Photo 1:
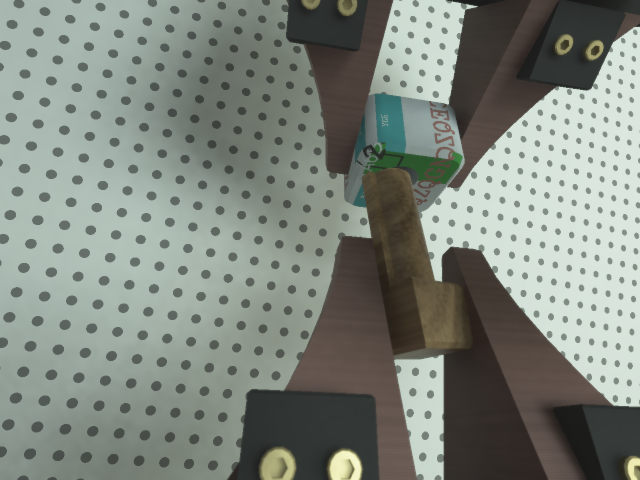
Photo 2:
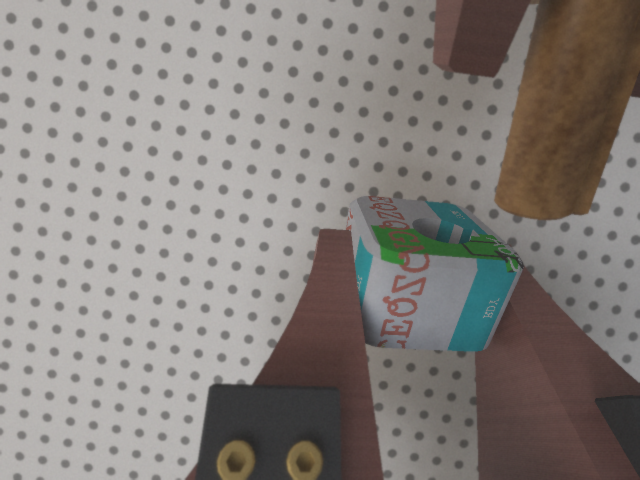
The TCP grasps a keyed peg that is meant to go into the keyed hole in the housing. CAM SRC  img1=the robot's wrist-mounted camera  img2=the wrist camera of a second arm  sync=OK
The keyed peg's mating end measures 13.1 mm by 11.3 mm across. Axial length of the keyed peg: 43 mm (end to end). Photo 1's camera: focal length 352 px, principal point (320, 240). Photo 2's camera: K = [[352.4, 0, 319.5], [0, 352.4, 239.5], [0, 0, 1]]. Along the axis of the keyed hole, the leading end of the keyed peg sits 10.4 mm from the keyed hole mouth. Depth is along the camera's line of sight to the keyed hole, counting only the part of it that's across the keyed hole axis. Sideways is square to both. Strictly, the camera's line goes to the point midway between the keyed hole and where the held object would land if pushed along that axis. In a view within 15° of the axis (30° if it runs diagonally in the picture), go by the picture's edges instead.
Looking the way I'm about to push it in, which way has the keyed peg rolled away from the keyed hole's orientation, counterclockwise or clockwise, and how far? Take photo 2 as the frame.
Clockwise, 24.0°.

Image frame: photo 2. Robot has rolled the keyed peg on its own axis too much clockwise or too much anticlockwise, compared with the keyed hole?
clockwise

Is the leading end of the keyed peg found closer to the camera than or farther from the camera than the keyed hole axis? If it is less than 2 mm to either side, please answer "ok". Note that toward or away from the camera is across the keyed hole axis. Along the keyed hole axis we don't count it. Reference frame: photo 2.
Closer

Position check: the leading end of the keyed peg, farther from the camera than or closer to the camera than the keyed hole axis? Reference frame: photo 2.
Closer
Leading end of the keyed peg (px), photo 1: (387, 180)
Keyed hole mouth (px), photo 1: (398, 179)
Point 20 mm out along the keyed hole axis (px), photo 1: (403, 237)
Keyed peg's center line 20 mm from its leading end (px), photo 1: (402, 251)
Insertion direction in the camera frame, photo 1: [0.03, -0.88, 0.47]
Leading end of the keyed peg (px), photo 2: (530, 208)
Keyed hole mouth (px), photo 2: (441, 230)
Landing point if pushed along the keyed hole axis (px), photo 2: (508, 262)
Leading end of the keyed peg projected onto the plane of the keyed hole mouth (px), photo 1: (385, 148)
